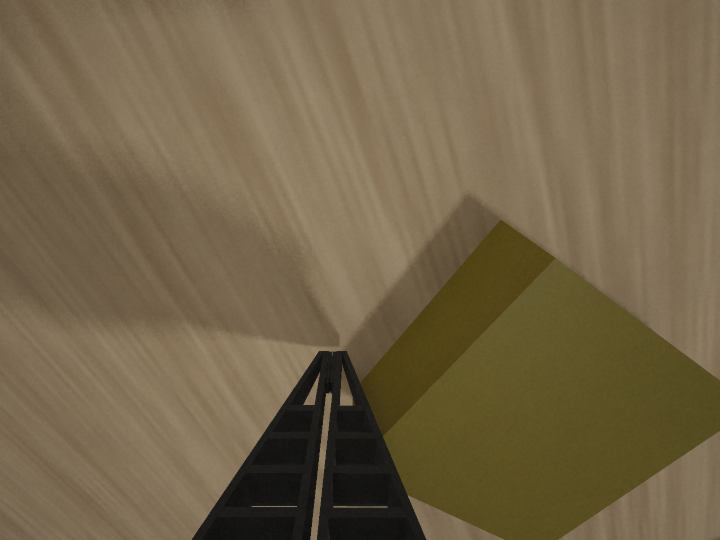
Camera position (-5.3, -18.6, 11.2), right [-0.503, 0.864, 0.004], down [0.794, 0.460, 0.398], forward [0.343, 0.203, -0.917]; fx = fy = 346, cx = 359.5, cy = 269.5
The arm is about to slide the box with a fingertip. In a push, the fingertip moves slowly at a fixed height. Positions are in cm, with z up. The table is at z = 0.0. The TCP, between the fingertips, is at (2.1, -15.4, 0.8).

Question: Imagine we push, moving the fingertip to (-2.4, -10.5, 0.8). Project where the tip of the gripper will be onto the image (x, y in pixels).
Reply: (518, 322)

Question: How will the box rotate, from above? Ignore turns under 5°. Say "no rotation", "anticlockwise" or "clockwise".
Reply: clockwise
